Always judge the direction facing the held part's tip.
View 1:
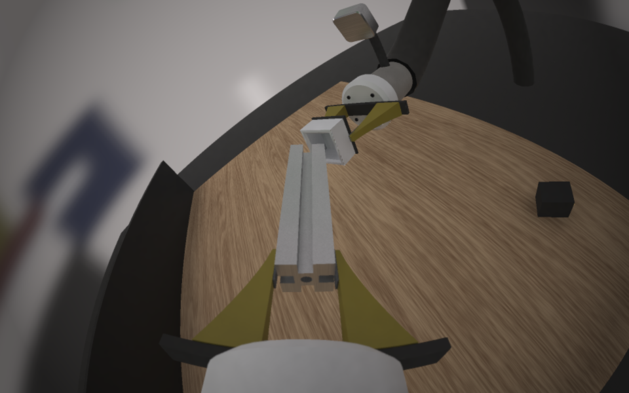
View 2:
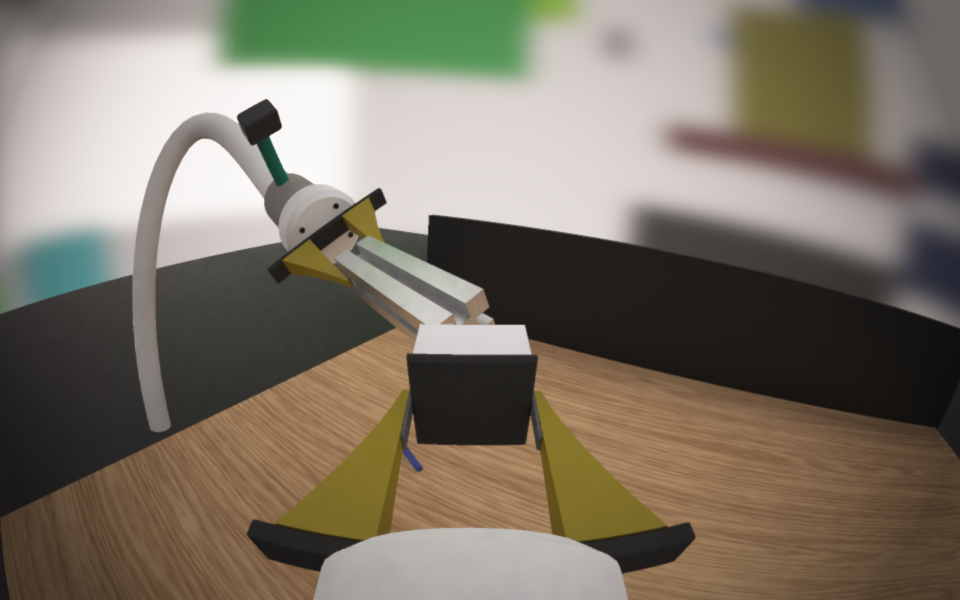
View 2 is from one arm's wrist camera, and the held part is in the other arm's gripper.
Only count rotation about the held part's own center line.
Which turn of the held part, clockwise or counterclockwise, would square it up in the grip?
Counterclockwise
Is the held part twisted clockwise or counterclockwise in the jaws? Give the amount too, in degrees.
4° clockwise
